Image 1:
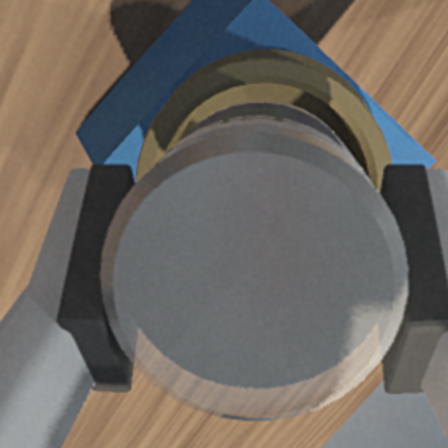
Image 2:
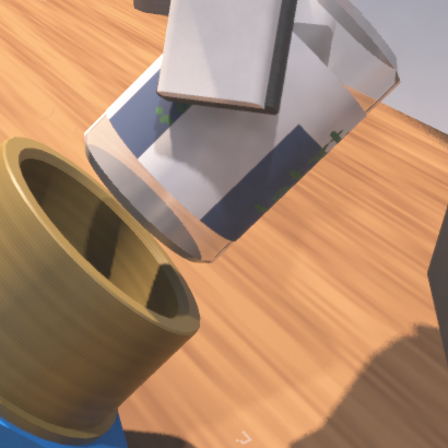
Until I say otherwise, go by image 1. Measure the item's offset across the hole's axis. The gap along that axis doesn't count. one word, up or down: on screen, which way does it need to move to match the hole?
down
